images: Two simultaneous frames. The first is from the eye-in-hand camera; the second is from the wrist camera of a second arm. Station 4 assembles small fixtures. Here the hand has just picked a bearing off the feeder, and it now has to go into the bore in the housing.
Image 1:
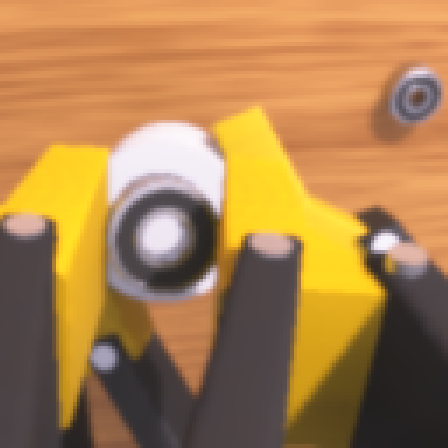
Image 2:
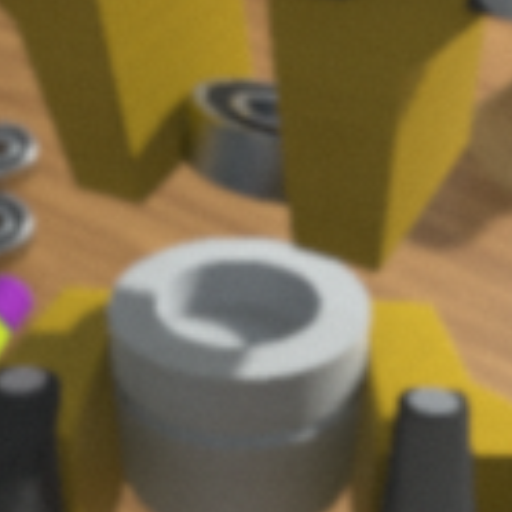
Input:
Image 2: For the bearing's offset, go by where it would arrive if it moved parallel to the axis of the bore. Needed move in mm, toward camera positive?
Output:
2.2 mm
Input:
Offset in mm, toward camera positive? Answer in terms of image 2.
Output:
-2.2 mm
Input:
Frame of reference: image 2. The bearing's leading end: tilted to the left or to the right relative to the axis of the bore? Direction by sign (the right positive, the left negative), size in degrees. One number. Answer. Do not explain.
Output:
-13
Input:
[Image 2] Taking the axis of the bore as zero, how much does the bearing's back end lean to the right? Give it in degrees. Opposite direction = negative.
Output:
13
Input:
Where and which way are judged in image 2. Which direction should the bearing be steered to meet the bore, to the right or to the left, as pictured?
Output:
It should be steered to the left.
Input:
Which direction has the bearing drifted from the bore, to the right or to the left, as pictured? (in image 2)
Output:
It has drifted to the right.
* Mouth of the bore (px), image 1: (161, 224)
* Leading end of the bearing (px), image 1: (159, 231)
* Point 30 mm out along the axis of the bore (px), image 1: (144, 283)
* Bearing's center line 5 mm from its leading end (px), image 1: (164, 237)
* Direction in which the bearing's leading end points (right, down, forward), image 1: [-0.11, -0.16, 0.98]
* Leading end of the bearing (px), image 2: (260, 165)
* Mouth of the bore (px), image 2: (239, 299)
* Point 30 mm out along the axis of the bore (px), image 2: (239, 24)
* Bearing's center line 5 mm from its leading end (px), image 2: (272, 120)
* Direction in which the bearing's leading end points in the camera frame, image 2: [-0.21, 0.77, 0.61]
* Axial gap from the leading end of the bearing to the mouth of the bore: 14.7 mm
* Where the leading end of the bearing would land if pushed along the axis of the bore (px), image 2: (258, 289)
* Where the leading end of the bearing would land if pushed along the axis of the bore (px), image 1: (166, 207)
